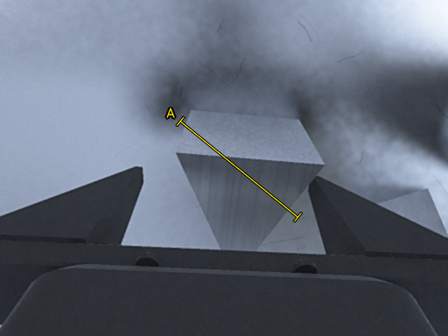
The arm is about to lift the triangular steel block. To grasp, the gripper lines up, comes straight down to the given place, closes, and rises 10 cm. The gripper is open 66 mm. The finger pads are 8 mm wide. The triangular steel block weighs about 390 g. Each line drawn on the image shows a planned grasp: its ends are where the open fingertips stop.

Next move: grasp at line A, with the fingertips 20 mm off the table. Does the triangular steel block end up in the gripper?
Yes
